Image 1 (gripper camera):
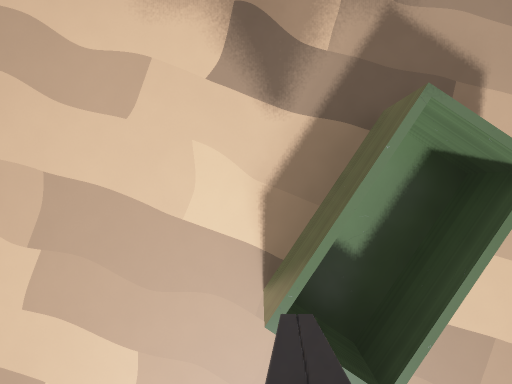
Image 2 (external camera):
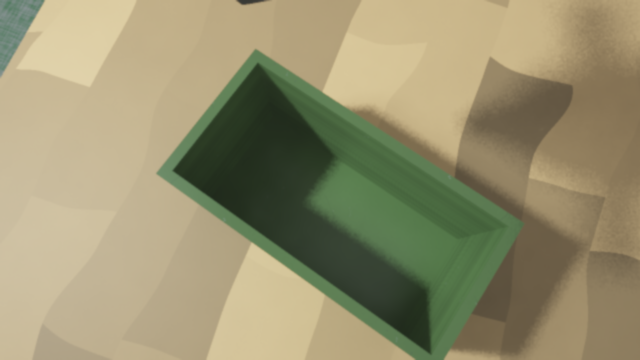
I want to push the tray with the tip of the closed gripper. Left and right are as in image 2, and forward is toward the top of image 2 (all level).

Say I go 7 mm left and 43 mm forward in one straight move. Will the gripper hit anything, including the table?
No
